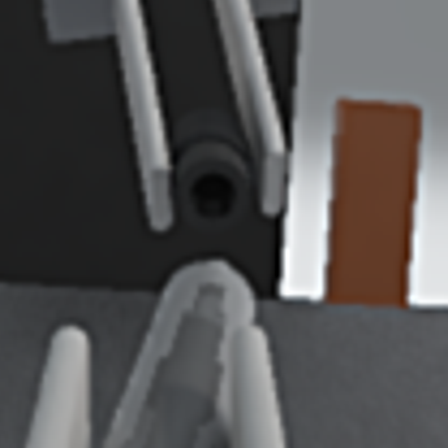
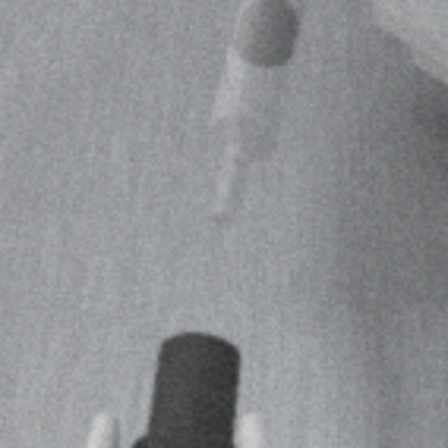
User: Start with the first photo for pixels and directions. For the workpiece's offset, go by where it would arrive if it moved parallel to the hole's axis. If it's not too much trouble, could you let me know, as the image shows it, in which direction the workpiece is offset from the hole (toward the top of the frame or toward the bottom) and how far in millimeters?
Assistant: Toward the bottom of the frame, 4.4 mm

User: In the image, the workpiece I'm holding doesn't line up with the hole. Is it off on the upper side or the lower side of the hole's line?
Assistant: lower

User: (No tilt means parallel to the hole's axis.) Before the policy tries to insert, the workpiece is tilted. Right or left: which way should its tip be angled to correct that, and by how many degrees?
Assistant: Left, 5 degrees
